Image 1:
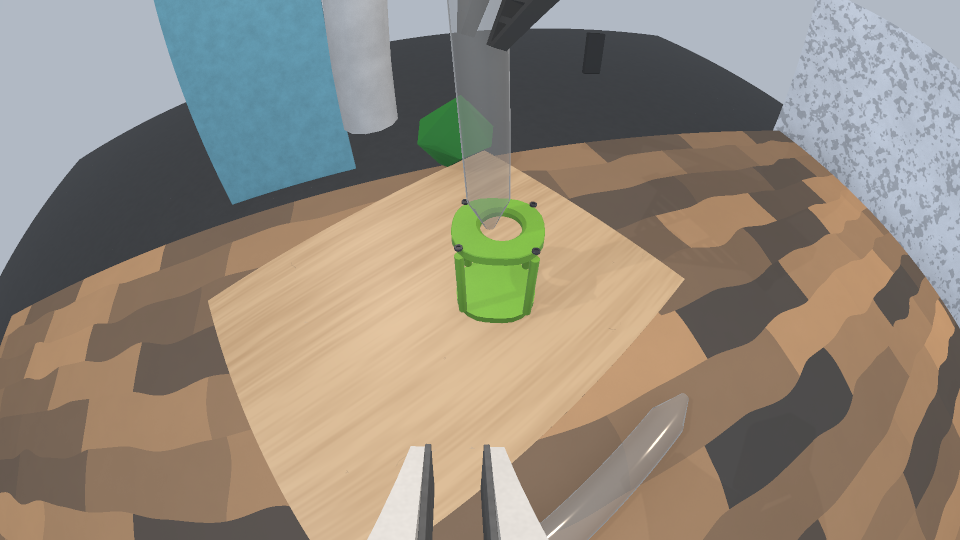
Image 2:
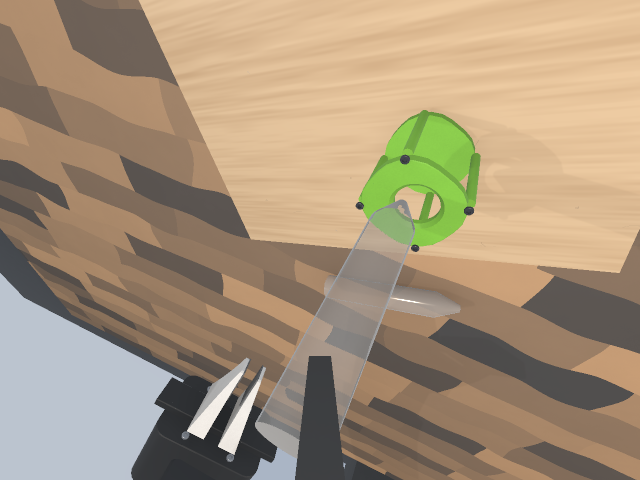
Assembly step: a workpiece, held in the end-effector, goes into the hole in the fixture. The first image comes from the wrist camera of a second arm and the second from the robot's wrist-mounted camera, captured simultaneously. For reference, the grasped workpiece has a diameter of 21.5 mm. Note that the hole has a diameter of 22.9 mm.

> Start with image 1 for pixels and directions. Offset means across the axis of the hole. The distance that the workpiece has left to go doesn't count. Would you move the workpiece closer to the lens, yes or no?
No
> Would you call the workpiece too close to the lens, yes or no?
Yes
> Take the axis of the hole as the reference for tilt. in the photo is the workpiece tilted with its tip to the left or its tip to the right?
right
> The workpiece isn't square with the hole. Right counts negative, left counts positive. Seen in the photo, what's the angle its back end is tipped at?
2.5°
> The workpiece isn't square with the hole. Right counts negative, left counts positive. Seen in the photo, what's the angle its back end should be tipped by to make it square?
-2.5°
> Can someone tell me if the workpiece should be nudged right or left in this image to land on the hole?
It should be nudged right.
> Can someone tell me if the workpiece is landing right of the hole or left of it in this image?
It's landing left of it.
